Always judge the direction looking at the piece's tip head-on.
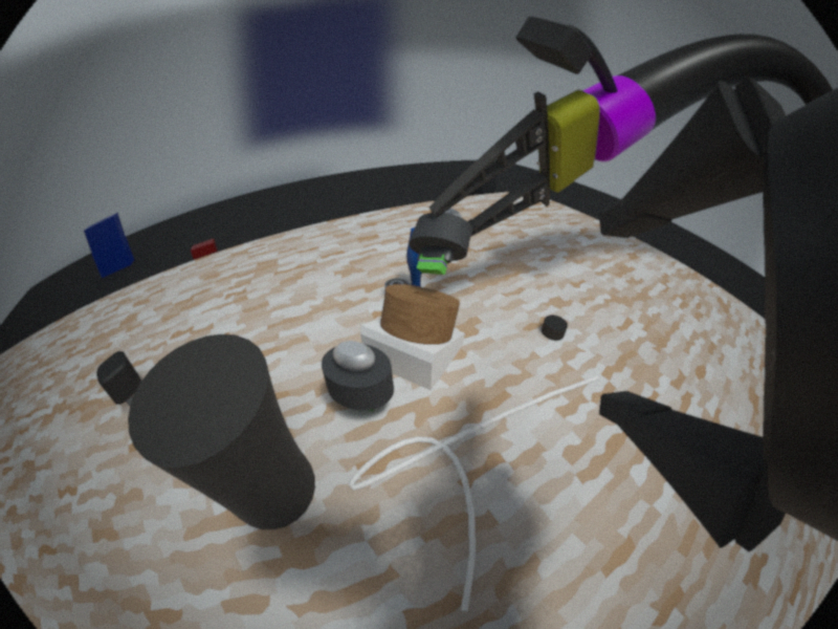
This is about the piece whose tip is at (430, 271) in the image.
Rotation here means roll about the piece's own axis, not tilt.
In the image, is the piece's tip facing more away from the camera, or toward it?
Toward

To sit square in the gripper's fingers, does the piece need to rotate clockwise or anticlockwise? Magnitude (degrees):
Clockwise, 8°

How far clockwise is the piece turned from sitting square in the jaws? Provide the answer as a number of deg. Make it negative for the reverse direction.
-8
